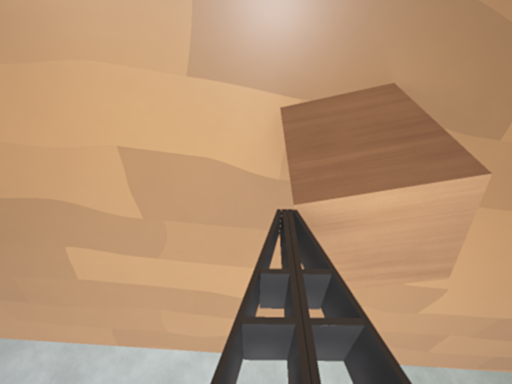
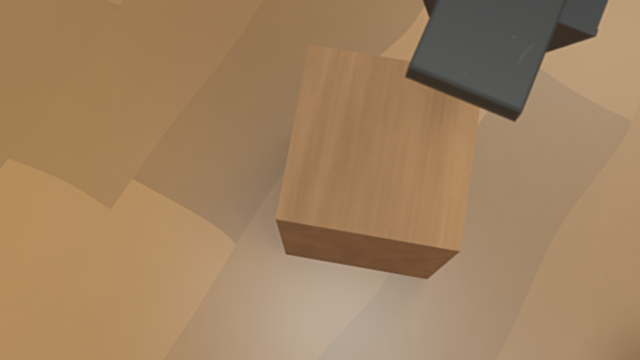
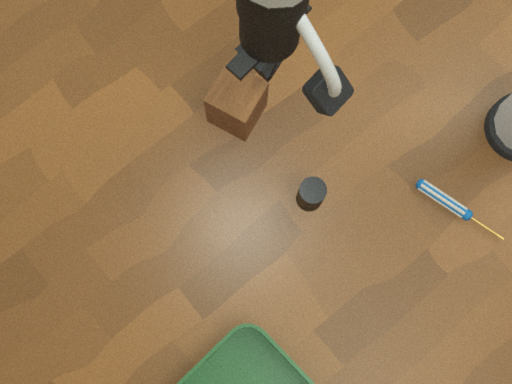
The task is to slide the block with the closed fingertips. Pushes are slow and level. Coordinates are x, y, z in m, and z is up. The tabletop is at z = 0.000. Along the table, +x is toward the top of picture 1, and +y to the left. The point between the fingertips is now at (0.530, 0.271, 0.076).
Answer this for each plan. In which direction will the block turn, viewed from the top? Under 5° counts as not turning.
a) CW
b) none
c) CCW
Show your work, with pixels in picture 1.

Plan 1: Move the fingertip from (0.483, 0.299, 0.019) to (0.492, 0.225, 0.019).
Center of mass: (354, 183)
Path: (227, 204) to (352, 194)
Looking along the push, its line passes 0.025 m right of the center of mass.
Pushing on the right turns it counterclockwise.
Answer: c
